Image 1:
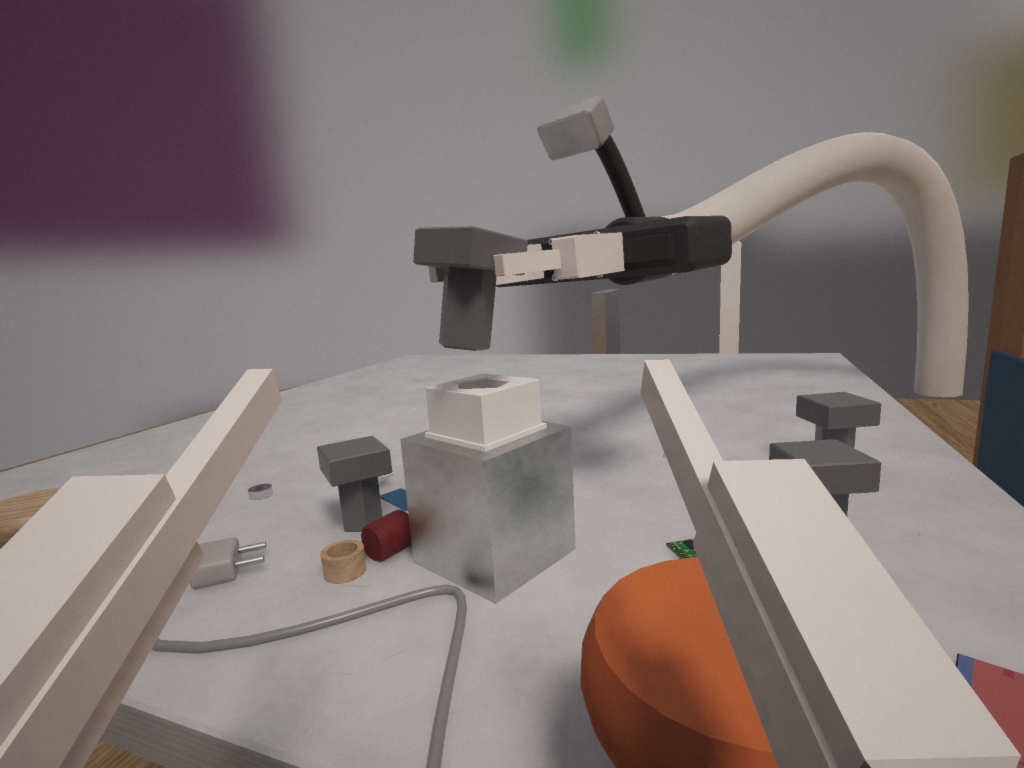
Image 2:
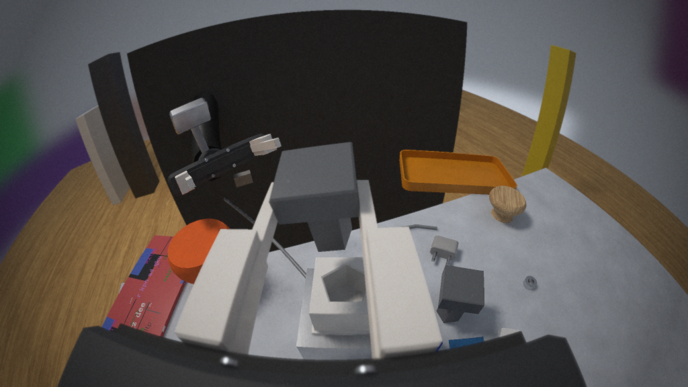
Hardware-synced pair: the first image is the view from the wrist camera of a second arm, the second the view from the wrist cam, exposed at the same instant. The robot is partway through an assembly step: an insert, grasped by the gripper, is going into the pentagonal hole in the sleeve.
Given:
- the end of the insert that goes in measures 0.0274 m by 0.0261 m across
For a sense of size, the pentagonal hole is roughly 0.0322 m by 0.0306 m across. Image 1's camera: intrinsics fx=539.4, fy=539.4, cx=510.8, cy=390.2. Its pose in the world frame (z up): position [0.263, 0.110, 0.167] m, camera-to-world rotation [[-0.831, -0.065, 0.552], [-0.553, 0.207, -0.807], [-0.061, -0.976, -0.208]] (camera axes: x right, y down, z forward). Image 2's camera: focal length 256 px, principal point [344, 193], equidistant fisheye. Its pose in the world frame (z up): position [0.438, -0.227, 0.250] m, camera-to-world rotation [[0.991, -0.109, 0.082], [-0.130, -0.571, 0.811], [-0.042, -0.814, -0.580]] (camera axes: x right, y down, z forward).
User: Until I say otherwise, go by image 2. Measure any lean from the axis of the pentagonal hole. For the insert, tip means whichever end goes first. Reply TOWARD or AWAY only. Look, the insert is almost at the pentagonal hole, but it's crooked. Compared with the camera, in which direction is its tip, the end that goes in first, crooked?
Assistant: AWAY
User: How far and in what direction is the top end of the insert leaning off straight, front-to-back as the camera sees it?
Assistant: 8.1° toward the camera
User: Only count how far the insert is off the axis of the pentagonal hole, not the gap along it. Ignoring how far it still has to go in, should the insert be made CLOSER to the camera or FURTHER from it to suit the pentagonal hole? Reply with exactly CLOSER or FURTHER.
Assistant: CLOSER
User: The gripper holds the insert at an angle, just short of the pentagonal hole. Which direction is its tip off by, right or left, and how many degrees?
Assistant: Right, 5.3 degrees
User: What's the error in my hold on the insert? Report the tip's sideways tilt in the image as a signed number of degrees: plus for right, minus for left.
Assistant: 5.3°
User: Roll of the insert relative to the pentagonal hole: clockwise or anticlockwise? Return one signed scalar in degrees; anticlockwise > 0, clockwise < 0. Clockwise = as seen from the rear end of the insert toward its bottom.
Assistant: 2.2
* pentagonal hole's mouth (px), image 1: [482, 383]
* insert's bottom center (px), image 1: [463, 347]
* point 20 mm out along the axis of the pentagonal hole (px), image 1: [479, 348]
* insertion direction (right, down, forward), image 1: [0.06, 0.98, 0.21]
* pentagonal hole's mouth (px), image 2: [346, 283]
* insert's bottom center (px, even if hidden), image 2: [331, 237]
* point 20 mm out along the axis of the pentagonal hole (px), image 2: [344, 264]
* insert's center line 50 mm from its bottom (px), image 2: [316, 179]
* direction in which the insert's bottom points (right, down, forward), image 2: [0.12, 0.71, 0.69]
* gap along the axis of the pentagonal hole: 23 mm
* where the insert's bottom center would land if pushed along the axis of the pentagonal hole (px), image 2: [334, 259]
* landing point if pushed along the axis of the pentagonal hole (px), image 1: [466, 391]
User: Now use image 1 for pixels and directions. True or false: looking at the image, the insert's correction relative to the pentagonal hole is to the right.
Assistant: True
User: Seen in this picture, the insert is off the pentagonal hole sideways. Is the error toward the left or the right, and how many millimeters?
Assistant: Toward the left, 9 mm
